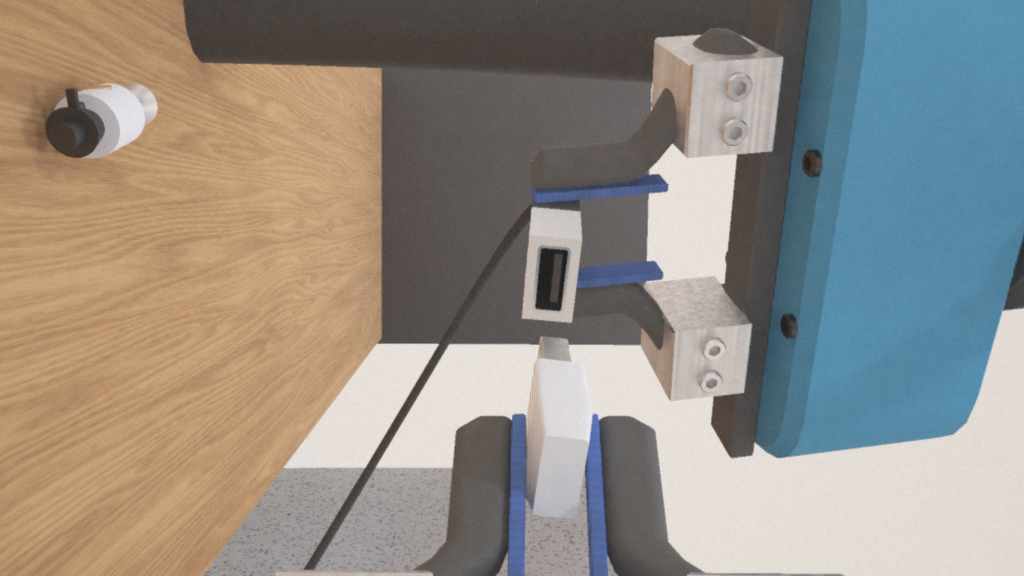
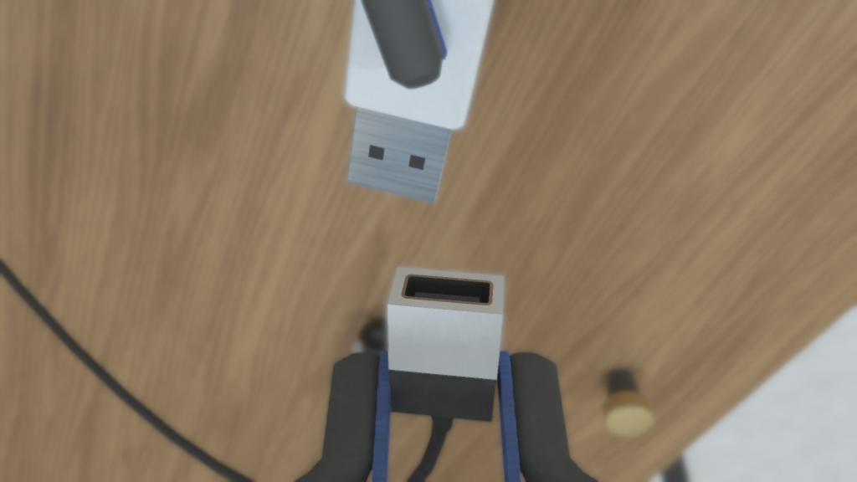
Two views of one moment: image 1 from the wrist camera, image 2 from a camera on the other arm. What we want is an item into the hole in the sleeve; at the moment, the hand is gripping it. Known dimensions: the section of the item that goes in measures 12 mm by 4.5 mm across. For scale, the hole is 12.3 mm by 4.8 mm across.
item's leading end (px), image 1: (549, 371)
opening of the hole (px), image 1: (551, 280)
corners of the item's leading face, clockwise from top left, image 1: (540, 335), (568, 338), (557, 405), (530, 402)
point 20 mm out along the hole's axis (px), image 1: (550, 338)
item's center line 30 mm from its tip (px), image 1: (559, 468)
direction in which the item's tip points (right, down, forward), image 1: [-0.01, -0.30, 0.95]
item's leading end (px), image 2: (394, 185)
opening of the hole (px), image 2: (447, 289)
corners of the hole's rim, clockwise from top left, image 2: (408, 276), (490, 283), (488, 303), (404, 296)
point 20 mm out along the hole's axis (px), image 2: (452, 170)
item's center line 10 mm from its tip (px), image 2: (405, 119)
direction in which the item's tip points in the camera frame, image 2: [-0.18, 0.79, 0.59]
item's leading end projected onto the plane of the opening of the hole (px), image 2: (395, 287)
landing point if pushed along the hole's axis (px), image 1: (550, 318)
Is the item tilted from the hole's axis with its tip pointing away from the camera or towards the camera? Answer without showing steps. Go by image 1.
away
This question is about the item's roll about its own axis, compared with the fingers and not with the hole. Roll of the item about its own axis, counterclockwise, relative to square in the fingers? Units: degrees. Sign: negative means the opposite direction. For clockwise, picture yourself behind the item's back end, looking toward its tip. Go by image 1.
-8
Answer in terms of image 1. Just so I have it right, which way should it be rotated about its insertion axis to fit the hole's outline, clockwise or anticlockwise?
Anticlockwise
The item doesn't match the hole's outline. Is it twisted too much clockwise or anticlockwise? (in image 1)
clockwise
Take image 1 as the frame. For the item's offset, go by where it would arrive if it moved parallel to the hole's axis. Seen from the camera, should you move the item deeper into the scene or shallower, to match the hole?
Shallower
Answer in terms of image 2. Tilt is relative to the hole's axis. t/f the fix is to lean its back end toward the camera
false
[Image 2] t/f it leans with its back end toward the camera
true
